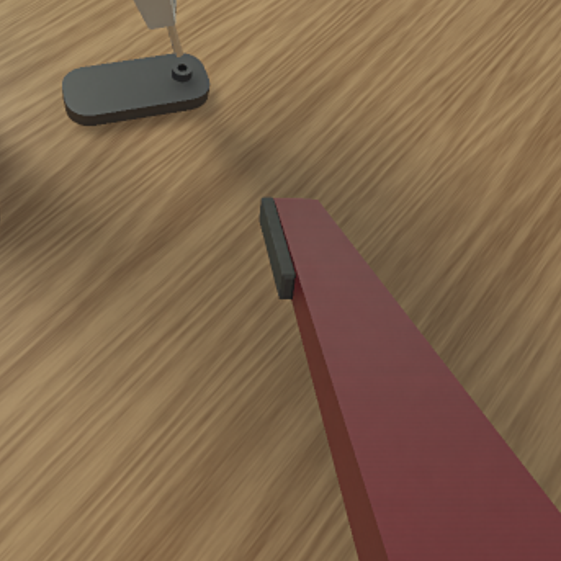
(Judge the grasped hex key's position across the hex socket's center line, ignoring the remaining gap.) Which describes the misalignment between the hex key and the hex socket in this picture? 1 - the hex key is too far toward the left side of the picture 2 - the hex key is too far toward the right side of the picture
1
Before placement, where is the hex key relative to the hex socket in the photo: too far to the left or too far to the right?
It's too far to the left.
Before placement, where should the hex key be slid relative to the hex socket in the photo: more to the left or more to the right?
It should be slid more to the right.
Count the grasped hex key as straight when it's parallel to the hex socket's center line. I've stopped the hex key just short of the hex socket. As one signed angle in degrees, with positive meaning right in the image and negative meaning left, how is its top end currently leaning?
-16°
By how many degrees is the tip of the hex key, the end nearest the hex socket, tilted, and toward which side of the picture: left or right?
16° to the right
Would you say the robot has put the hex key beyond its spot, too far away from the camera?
No
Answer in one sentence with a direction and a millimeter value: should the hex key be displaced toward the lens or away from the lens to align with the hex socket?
It should be displaced 2 mm away from the lens.
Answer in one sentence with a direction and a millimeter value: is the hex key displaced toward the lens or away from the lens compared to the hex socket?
It is displaced 2 mm toward the lens.
